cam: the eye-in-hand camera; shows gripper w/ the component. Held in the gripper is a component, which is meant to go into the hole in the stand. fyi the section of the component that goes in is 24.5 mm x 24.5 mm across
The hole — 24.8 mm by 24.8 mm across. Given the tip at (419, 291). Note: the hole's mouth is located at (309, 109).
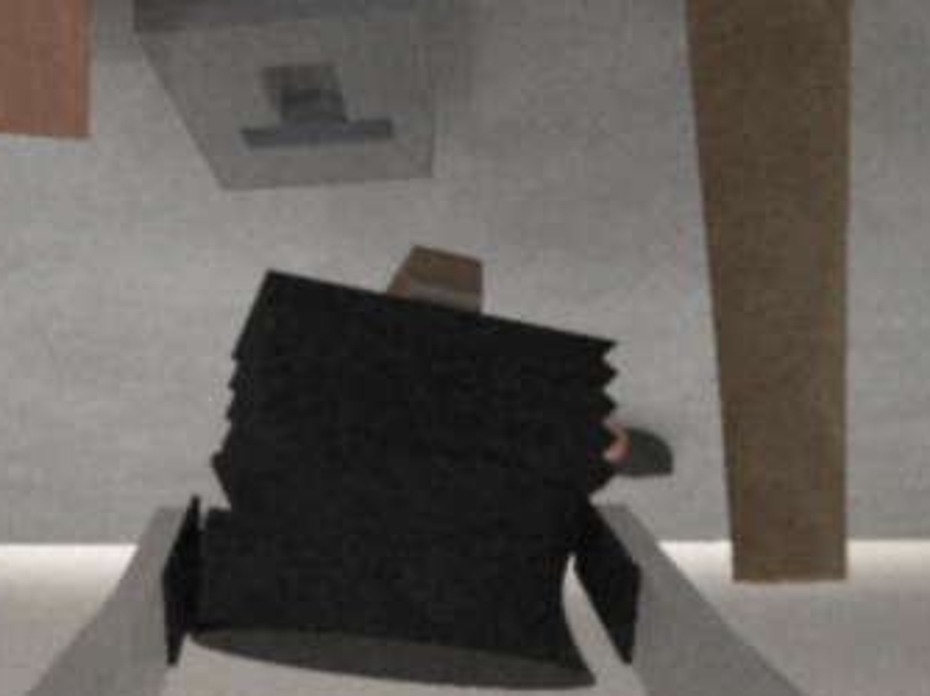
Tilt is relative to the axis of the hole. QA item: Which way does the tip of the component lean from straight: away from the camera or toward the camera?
The tip leans 11° away from the camera.
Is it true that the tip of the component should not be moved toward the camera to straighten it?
No
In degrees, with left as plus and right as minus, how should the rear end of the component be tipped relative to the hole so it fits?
-4°
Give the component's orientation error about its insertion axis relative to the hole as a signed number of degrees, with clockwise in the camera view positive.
23°
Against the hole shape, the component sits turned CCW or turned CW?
CW
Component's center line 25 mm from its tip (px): (411, 444)
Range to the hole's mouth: 18.1 cm
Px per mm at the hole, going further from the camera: 3.2
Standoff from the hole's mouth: 29.6 mm
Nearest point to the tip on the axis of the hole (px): (310, 294)
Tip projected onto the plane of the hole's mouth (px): (417, 103)
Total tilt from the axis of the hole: 12 degrees
